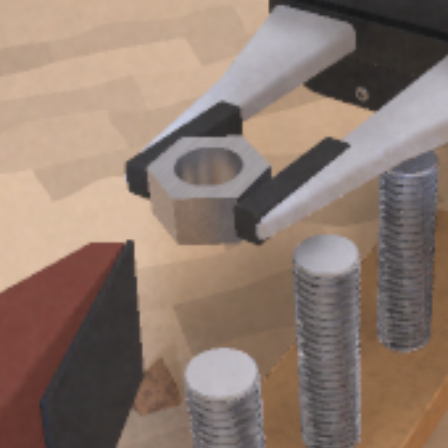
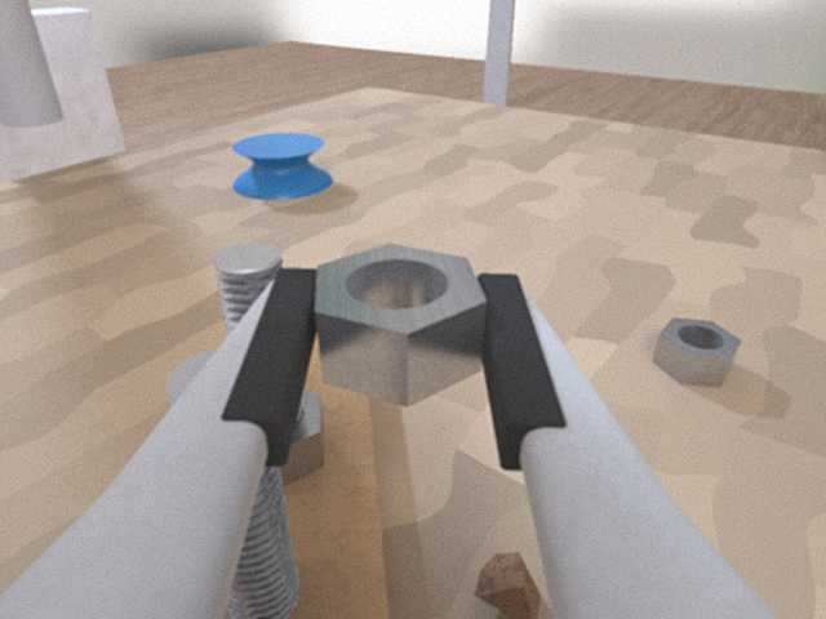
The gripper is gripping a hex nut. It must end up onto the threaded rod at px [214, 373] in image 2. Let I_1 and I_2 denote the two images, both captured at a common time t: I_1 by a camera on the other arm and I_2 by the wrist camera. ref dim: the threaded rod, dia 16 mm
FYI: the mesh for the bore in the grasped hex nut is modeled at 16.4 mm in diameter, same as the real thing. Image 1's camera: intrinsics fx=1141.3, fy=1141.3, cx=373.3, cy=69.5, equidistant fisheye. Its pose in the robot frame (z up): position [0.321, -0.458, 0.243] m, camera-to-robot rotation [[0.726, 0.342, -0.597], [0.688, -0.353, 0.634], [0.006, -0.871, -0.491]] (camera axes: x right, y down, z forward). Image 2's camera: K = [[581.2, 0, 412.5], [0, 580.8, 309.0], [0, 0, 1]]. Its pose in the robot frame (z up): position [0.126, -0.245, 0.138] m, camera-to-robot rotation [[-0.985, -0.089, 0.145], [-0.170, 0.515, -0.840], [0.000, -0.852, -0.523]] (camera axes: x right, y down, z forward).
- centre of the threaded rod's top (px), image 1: (326, 253)
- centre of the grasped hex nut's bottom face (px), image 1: (212, 212)
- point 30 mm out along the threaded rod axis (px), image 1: (323, 144)
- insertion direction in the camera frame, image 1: [-0.01, 0.87, 0.49]
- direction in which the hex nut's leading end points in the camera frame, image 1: [-0.01, 0.87, 0.49]
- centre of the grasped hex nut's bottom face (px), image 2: (398, 351)
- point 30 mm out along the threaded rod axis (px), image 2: (176, 203)
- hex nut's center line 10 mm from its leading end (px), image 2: (397, 301)
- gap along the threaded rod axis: 0.14 cm
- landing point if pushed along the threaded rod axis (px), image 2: (398, 358)
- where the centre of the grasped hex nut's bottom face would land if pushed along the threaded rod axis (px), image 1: (213, 217)

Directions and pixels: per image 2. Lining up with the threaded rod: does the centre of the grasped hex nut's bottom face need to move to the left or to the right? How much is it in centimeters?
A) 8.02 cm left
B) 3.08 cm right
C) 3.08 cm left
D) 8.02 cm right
C

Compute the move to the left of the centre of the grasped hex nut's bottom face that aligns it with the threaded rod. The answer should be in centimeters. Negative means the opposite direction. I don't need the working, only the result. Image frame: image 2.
+3.08

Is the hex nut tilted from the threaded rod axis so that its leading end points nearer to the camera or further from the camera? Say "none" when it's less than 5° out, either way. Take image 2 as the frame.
none
